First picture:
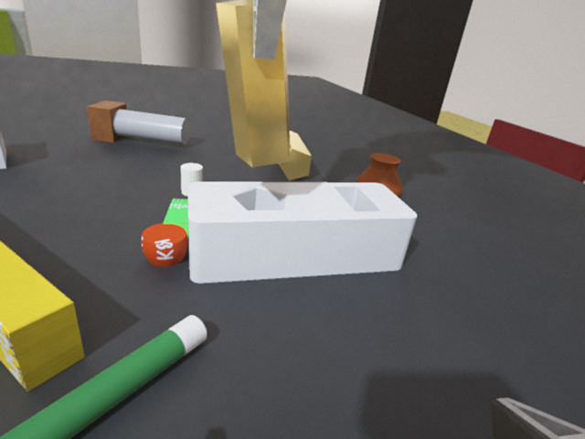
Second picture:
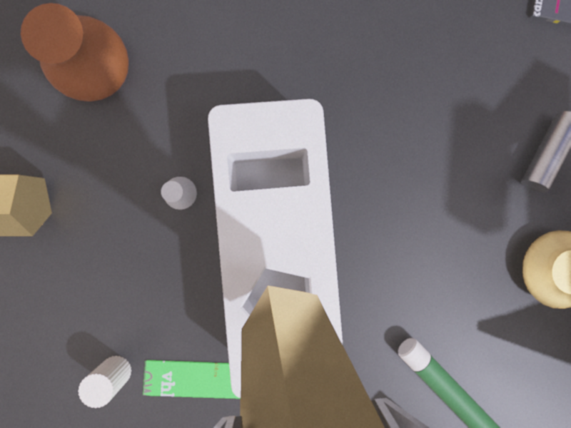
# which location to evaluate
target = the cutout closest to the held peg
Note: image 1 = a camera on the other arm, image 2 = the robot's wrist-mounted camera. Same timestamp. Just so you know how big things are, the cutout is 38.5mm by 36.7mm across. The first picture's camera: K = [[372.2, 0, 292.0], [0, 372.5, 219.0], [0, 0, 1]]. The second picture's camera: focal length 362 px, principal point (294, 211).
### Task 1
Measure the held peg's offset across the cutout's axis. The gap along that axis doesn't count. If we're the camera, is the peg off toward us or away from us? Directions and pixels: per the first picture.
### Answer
toward us

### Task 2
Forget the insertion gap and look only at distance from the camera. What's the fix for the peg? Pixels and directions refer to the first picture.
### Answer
Move it away from the camera.

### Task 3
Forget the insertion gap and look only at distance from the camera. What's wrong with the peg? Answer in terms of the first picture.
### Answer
Too close to the camera.

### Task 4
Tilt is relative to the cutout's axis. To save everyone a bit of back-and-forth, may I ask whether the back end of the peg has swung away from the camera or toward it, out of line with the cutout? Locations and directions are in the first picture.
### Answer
Toward

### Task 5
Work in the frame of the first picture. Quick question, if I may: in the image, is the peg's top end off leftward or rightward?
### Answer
It is off 9° leftward.

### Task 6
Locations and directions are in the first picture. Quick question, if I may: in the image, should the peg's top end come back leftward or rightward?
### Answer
It should come back 9° rightward.

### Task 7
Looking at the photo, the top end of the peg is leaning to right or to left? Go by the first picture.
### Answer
left
